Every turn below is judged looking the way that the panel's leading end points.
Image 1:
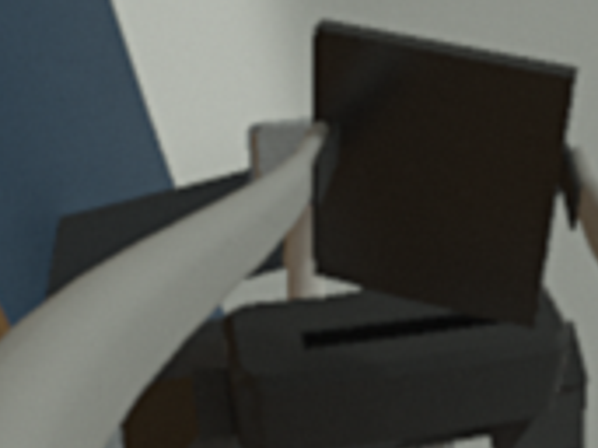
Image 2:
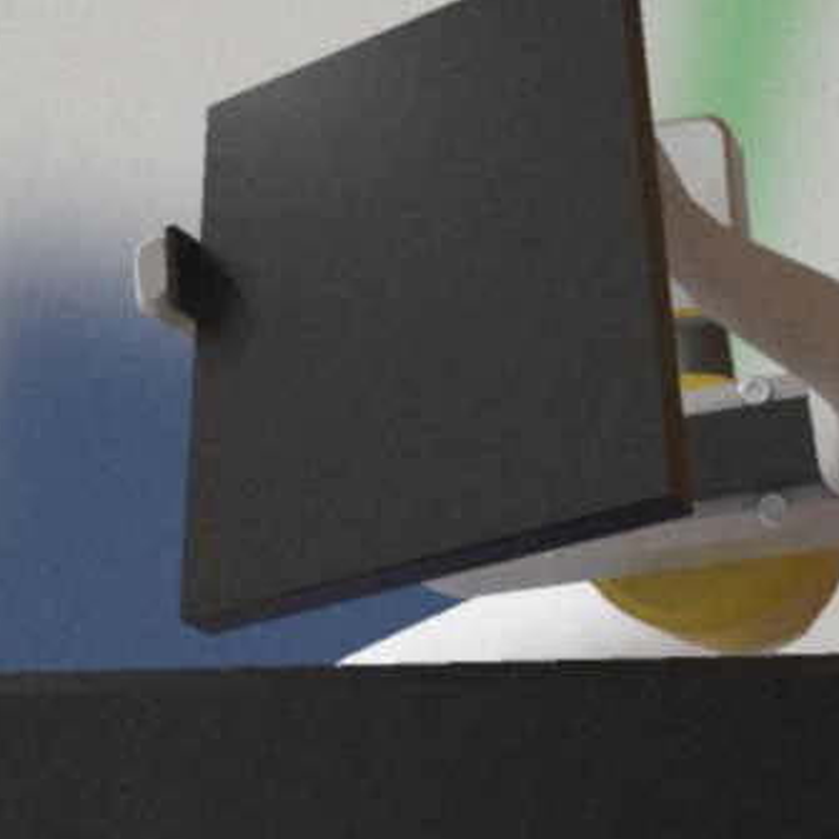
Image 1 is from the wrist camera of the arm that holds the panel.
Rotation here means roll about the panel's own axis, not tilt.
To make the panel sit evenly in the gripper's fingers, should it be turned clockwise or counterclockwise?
counterclockwise
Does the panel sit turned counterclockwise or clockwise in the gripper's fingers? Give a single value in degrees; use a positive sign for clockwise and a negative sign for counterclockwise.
13
